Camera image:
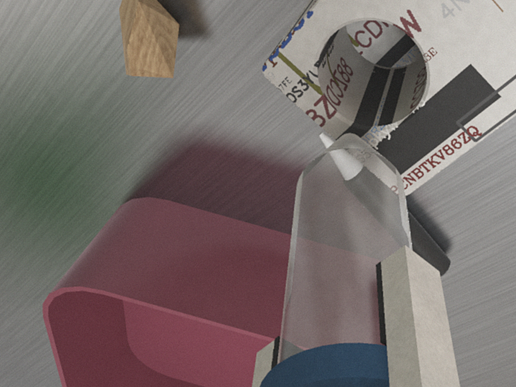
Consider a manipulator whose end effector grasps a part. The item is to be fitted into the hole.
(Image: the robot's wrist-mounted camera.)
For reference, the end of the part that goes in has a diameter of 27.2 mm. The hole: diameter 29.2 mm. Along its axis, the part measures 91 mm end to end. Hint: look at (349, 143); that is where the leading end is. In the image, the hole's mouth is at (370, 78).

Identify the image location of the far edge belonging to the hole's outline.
(354, 124)

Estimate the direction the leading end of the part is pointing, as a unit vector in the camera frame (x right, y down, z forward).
[-0.01, -0.67, 0.74]

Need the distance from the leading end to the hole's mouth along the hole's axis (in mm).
2.1

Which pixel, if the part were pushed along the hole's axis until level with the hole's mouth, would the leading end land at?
(351, 140)

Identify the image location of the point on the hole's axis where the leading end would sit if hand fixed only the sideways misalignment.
(369, 81)

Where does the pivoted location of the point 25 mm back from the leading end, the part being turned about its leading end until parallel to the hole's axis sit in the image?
(331, 195)

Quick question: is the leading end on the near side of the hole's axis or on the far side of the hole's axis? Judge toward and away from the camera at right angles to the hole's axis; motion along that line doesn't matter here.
Far side

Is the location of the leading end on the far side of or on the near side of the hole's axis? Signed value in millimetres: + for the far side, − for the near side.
19.8

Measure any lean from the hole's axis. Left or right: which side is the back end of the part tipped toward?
Right

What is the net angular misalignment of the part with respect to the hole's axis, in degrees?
11
